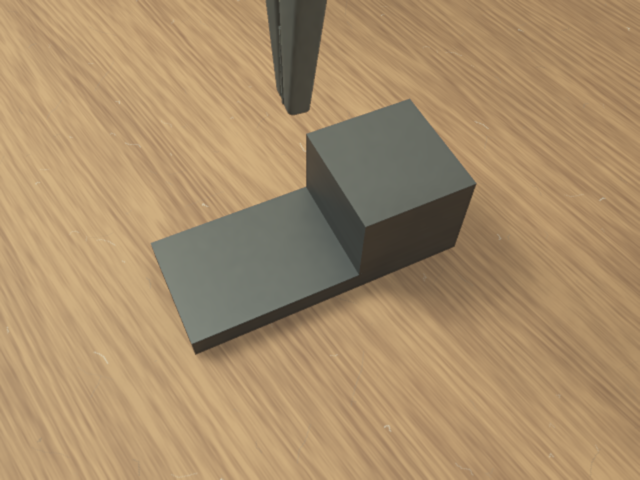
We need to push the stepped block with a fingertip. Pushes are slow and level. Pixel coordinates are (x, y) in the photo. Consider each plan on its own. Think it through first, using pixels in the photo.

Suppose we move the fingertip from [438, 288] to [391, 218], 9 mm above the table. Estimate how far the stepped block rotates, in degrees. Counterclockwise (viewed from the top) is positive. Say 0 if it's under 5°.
Center of mass: [350, 211]
Looking along the push, its line passes 19 mm right of the center of mass.
Pushing on the right turns it counterclockwise.
Answer: 25

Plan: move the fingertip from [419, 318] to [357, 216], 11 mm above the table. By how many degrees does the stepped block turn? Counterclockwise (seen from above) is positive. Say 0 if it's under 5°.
Center of mass: [350, 211]
Looking along the push, its line passes 5 mm right of the center of mass.
Pushing on the right turns it counterclockwise.
Answer: 15
